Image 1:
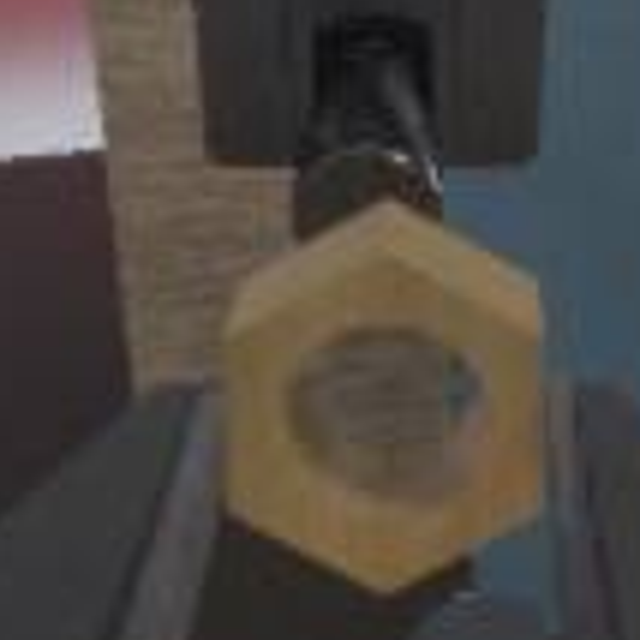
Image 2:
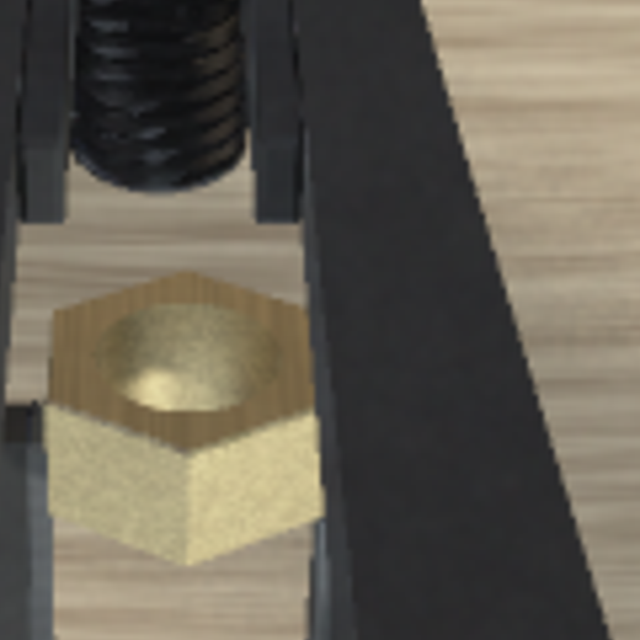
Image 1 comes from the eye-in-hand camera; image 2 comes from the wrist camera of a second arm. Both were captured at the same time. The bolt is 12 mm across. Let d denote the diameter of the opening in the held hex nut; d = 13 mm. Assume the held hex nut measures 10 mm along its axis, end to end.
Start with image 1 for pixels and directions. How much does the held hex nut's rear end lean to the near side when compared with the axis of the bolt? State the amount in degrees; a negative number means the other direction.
+6
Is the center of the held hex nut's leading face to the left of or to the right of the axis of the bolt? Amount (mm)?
right, 2.1 mm
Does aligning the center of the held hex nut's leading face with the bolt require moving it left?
yes
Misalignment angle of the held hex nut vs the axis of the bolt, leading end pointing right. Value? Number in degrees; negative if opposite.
+1
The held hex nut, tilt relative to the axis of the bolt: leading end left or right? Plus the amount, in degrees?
right, 1 degree
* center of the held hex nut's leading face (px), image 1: (389, 358)
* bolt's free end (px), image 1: (366, 218)
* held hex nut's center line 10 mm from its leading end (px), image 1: (384, 425)
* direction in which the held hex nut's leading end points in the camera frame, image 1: [0.00, -0.18, 0.98]
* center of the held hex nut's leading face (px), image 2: (188, 355)
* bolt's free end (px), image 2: (159, 142)
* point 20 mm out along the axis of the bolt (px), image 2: (159, 364)
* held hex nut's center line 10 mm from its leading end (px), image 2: (185, 464)
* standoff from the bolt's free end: 19.9 mm
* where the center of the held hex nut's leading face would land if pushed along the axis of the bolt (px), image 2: (190, 134)
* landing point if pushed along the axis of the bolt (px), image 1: (393, 227)
